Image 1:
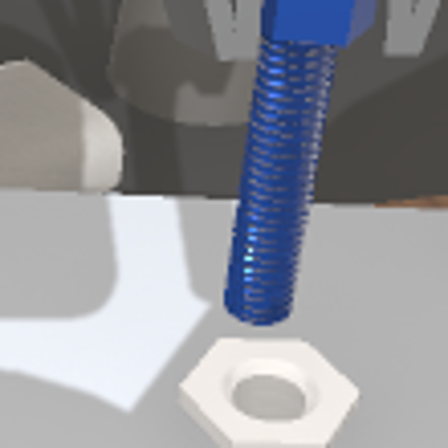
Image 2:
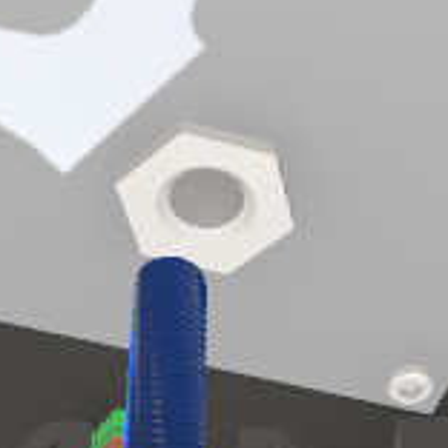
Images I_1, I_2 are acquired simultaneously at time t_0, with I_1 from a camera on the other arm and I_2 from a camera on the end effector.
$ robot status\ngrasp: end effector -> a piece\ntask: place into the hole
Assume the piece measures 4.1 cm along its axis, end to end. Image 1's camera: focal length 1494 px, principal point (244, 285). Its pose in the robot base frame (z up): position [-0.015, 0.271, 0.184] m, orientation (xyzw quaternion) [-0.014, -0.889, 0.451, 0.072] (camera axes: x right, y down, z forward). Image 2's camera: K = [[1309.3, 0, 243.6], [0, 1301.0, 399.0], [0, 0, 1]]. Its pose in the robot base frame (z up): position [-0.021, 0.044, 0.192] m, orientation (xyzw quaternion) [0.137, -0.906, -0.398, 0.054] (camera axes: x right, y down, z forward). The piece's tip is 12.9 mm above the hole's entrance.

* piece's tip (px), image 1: (257, 306)
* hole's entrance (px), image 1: (270, 389)
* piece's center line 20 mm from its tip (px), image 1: (282, 150)
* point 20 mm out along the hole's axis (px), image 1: (293, 250)
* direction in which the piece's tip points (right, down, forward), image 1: [-0.13, 0.82, 0.55]
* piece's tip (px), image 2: (170, 281)
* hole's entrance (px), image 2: (206, 207)
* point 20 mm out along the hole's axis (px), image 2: (200, 326)
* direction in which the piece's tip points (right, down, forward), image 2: [-0.01, -0.71, 0.70]
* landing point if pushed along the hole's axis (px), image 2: (176, 207)
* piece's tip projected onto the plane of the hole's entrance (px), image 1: (244, 394)
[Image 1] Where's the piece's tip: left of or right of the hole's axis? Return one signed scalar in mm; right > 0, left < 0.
-3.0
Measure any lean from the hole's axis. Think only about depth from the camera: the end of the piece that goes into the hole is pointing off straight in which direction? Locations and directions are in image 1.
Toward the camera
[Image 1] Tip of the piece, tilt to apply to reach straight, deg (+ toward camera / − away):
-2°
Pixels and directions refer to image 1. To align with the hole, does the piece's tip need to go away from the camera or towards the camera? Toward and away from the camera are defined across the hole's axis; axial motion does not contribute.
away
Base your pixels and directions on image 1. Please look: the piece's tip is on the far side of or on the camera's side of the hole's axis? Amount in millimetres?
1.8 mm to the camera's side
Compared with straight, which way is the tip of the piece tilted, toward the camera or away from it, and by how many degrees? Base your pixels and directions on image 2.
Away from the camera, 2°
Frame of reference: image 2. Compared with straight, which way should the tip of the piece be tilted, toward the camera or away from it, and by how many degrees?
Toward the camera, 2°
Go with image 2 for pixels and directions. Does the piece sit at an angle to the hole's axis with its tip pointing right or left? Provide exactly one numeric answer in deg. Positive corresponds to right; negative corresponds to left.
-1
